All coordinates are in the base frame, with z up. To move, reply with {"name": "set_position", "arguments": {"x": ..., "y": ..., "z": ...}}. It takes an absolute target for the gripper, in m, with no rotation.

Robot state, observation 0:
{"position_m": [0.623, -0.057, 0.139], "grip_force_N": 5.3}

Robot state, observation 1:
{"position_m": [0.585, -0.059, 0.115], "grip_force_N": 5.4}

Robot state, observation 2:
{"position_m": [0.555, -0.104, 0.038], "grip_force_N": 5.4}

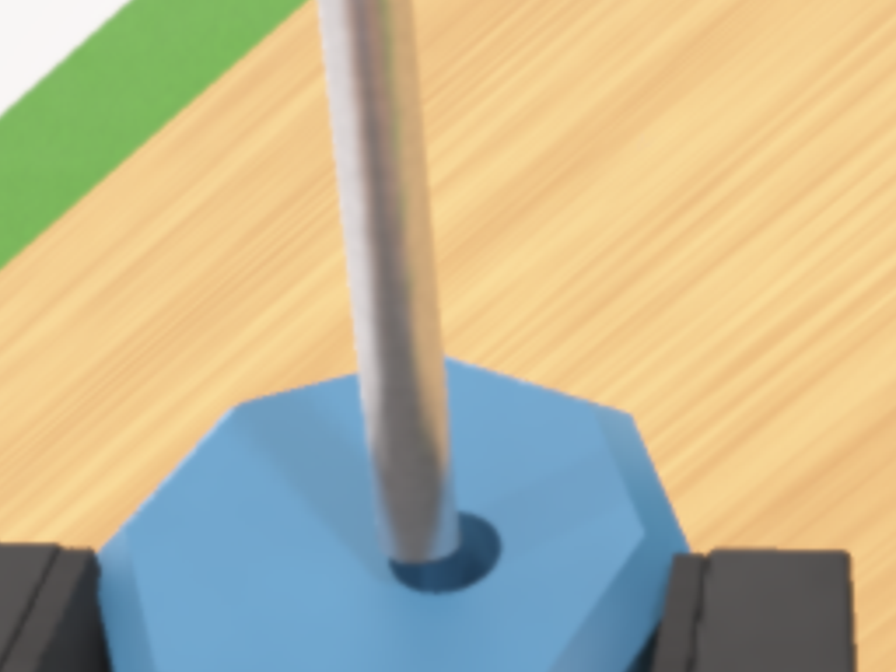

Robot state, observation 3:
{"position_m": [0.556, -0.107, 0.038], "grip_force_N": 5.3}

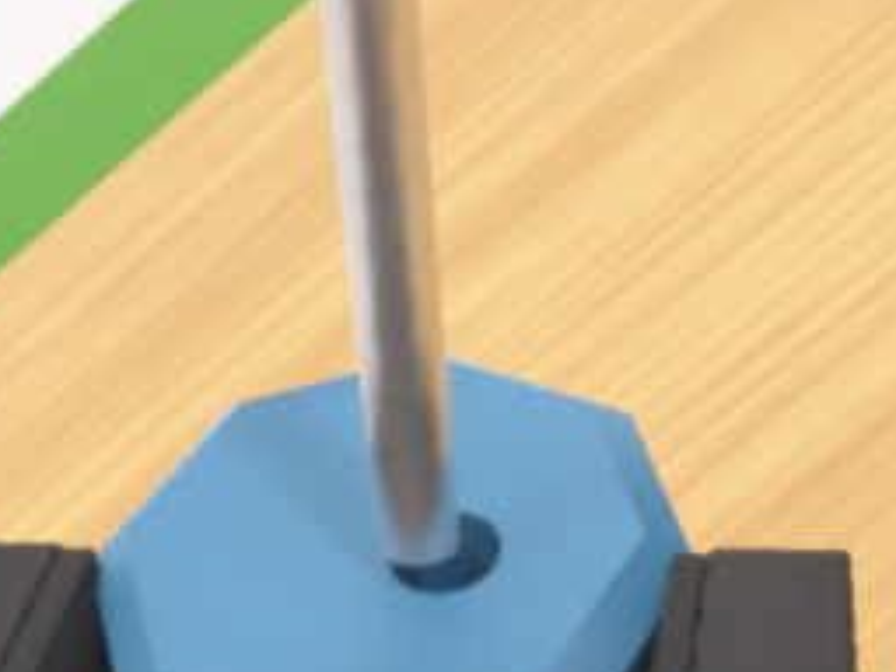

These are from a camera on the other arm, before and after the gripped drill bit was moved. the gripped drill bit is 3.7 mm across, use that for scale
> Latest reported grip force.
5.3 N

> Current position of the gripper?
[0.556, -0.107, 0.038]
